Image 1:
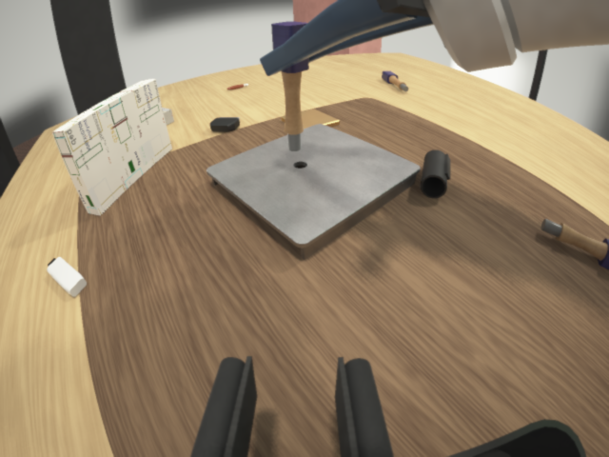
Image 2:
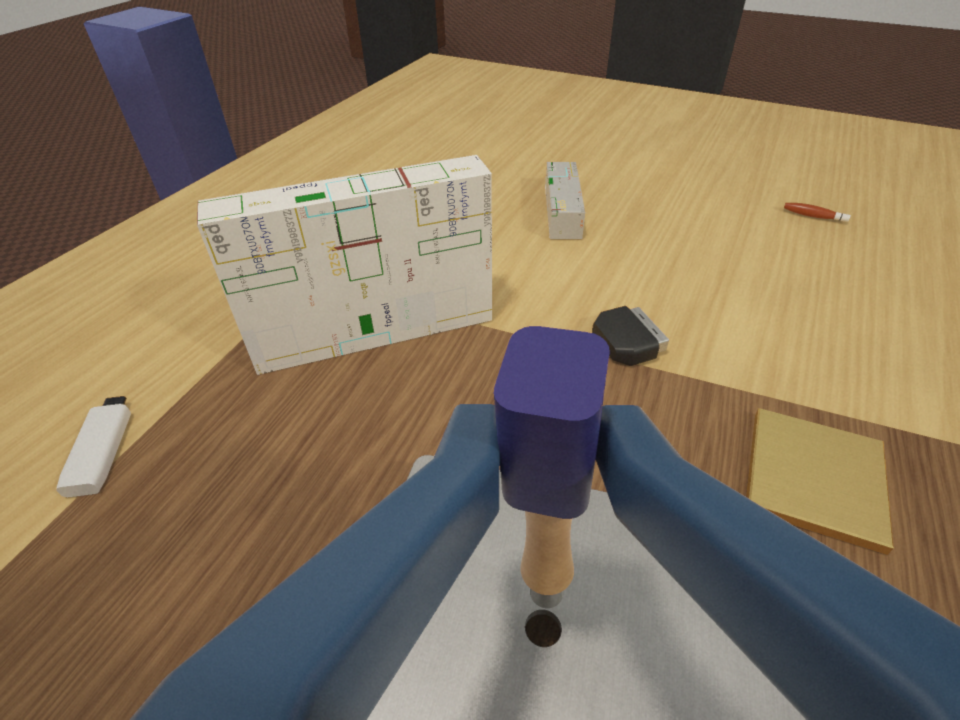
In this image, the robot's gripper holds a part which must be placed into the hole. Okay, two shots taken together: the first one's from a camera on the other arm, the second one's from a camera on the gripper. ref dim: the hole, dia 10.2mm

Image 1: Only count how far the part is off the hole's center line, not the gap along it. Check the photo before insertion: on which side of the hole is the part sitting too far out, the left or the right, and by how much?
The left, 4 mm
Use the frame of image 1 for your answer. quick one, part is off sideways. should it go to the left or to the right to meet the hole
to the right
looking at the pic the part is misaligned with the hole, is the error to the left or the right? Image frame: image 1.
to the left
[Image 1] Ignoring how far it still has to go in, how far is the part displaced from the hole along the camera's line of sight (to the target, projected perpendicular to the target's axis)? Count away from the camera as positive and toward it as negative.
+3 mm
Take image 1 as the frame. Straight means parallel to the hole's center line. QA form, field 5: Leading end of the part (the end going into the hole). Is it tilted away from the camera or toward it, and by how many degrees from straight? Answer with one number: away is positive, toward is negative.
4°
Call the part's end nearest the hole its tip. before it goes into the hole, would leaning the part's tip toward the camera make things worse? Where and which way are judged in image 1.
no
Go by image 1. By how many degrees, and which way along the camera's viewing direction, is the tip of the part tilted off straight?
4° away from the camera
